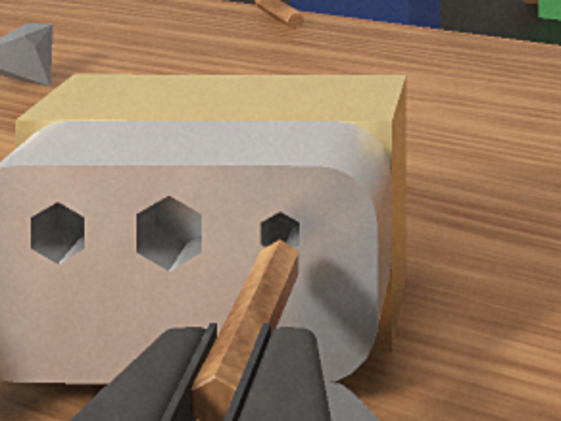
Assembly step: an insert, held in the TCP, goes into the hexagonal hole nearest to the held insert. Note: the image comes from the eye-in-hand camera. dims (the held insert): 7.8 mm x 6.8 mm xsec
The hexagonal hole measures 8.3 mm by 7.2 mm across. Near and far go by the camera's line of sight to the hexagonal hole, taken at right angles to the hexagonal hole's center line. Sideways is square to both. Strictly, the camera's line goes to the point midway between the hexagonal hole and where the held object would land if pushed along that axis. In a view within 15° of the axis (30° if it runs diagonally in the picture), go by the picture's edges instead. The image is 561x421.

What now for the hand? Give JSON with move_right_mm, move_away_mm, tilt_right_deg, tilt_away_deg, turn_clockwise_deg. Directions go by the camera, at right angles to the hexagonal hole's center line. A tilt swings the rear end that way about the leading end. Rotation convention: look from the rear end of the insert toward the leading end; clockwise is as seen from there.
{"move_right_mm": -2.1, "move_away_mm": -0.6, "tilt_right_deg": 1, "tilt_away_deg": 0, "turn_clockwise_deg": 0}
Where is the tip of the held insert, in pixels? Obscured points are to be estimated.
(280, 261)
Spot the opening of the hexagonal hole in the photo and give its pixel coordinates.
(280, 233)
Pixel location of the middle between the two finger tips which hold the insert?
(240, 348)
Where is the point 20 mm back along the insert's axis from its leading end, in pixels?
(253, 318)
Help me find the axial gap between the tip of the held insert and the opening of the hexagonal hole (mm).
8
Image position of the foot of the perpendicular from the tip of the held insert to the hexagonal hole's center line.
(271, 253)
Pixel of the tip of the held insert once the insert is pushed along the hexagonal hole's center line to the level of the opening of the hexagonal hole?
(289, 241)
